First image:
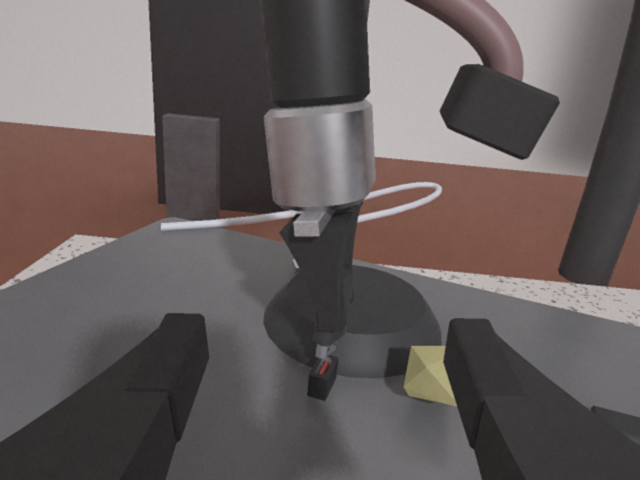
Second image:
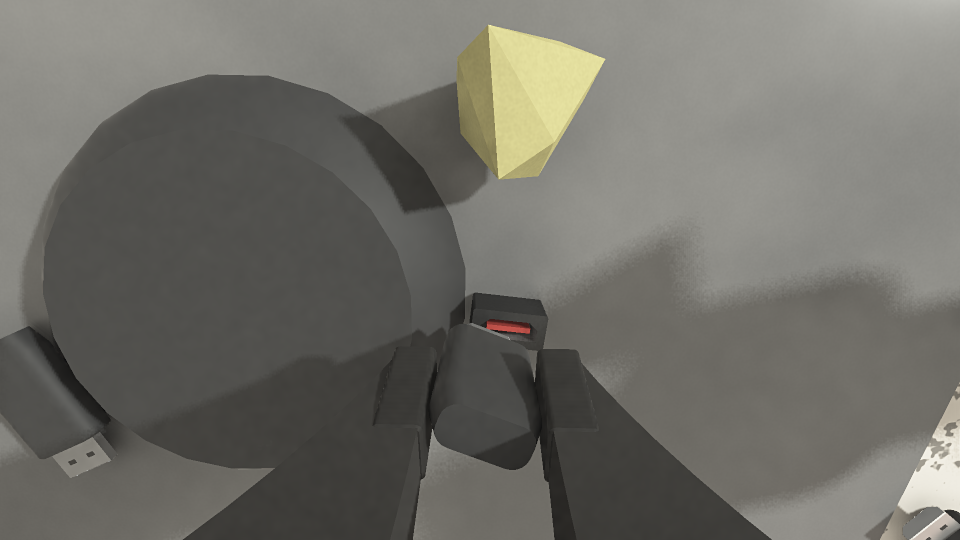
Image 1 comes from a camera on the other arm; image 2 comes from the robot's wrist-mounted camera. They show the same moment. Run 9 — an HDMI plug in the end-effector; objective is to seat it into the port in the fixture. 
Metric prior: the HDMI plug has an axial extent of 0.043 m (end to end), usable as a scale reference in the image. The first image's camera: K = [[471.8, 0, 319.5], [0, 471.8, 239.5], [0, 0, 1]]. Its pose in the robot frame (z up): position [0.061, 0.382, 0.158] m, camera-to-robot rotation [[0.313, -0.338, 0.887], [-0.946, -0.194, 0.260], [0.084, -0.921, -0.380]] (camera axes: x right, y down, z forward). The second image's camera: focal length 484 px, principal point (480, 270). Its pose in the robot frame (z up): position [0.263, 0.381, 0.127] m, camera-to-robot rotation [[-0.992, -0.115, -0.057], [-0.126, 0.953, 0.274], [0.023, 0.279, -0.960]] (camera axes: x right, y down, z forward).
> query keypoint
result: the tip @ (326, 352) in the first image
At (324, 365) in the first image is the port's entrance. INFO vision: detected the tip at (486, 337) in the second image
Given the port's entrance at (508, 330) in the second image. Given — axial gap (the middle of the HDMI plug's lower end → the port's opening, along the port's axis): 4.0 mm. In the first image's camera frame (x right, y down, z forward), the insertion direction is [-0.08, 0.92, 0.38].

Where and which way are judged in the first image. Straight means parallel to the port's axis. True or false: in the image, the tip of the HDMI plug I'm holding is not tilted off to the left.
False
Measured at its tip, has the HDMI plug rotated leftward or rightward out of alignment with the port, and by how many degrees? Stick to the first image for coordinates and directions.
Leftward, 2.6°
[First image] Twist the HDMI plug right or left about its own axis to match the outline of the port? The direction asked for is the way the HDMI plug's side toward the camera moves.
Right
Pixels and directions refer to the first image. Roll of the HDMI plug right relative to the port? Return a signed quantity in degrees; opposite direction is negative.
-14.4
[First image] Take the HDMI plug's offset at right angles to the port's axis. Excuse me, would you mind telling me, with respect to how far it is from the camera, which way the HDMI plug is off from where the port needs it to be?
Too far from the camera
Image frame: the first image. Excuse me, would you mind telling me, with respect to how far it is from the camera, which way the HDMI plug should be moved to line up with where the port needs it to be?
Nearer the camera
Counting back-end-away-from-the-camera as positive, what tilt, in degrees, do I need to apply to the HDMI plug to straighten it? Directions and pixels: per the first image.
-2.1 degrees
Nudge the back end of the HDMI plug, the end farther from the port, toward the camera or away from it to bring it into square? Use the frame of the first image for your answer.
Toward the camera
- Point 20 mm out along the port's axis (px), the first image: (327, 331)
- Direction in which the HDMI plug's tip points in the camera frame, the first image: [-0.13, 0.93, 0.35]
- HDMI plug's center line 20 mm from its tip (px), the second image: (486, 373)
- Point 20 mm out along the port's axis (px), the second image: (516, 367)
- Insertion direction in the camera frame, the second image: [-0.02, -0.28, 0.96]
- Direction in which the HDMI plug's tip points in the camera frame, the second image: [0.02, -0.24, 0.97]
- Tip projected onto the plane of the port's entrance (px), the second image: (486, 331)
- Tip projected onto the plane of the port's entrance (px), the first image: (326, 358)
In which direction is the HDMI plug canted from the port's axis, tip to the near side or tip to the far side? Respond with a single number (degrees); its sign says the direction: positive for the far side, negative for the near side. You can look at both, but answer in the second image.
2.6
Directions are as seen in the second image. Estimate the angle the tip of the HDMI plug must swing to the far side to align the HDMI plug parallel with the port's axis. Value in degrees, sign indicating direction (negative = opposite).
-2.6
